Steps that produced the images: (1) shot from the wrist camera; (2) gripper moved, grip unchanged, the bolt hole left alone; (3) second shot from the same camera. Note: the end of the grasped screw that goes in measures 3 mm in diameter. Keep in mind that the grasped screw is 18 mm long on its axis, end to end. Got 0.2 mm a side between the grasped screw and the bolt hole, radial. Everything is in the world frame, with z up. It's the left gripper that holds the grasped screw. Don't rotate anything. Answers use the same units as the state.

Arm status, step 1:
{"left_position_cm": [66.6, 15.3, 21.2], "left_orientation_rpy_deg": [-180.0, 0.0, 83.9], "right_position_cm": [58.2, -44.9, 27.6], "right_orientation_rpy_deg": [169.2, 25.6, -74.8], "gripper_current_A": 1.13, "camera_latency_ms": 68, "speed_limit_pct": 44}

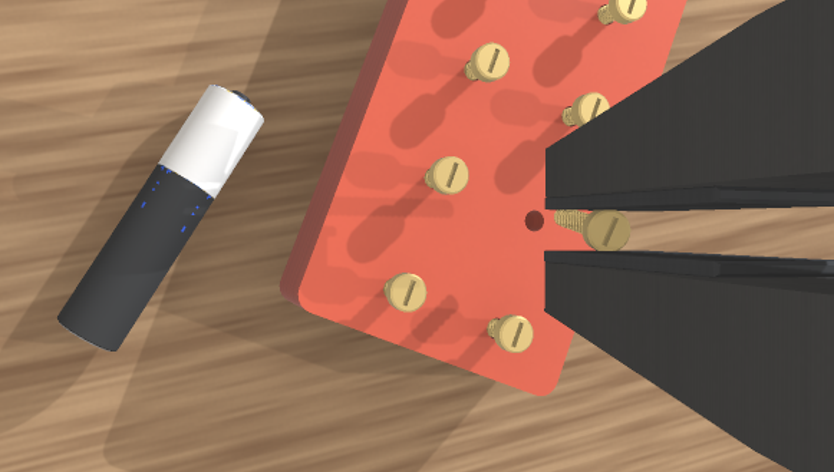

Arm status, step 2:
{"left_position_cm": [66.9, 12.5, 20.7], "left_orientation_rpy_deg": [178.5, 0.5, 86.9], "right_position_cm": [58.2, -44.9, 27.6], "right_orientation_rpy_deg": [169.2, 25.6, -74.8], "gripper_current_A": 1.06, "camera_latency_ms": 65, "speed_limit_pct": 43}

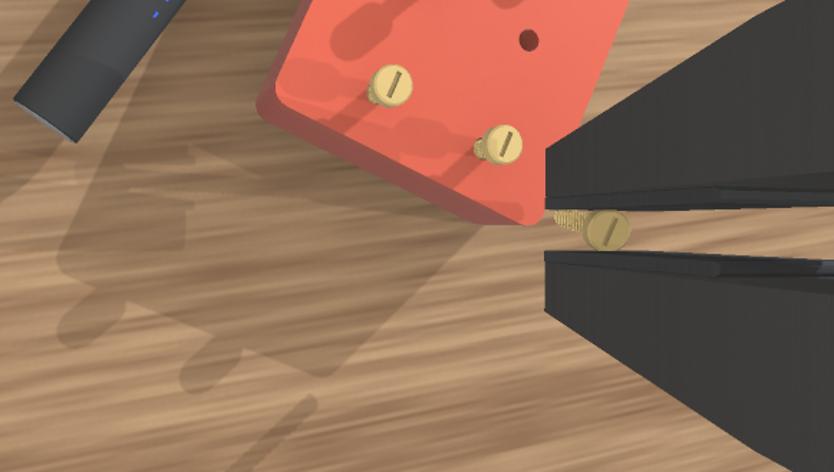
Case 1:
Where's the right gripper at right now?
[58.2, -44.9, 27.6]

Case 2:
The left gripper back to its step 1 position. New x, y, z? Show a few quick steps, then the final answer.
Now at [66.9, 12.5, 20.7]
Move by [-0.3, 2.8, 0.5]
x: 66.9 - 0.3 = 66.6
y: 12.5 + 2.8 = 15.3
z: 20.7 + 0.5 = 21.2
Final answer: [66.6, 15.3, 21.2]

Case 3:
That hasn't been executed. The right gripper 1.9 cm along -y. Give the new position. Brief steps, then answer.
Now at [58.2, -44.9, 27.6]
Move by [0.0, -1.9, 0.0]
x: 58.2 + 0.0 = 58.2
y: -44.9 - 1.9 = -46.8
z: 27.6 + 0.0 = 27.6
Final answer: [58.2, -46.8, 27.6]
